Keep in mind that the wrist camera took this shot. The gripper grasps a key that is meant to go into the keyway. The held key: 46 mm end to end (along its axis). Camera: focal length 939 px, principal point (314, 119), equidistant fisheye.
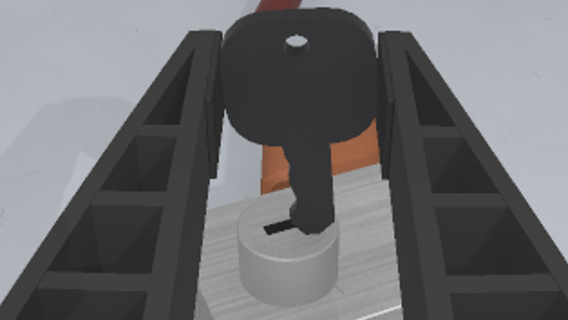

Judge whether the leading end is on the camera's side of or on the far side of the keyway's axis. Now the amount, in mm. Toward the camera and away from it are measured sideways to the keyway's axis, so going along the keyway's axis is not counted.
camera's side, 2.0 mm
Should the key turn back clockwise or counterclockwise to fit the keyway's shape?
counterclockwise
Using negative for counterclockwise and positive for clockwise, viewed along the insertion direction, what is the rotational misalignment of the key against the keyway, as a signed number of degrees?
+23°
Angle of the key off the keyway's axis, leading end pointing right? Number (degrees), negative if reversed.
+3
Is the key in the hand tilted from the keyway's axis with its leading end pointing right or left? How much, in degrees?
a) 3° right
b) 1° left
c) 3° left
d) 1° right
a
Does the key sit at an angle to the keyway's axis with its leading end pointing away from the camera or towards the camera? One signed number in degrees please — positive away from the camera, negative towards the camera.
+2
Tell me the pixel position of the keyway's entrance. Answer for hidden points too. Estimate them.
(288, 224)
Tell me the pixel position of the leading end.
(312, 230)
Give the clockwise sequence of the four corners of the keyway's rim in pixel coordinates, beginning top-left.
(262, 226), (307, 214), (313, 222), (267, 235)
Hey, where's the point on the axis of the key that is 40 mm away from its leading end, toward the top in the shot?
(297, 48)
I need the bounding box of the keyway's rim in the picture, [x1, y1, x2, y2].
[262, 214, 313, 235]
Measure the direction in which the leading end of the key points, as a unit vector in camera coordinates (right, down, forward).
[0.06, 0.79, 0.61]
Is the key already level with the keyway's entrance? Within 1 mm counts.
yes
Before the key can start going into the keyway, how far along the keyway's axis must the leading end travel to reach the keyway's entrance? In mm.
0.3 mm
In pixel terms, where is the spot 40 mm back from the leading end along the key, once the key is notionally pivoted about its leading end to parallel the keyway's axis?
(312, 42)
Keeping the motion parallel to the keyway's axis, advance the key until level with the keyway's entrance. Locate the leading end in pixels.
(312, 231)
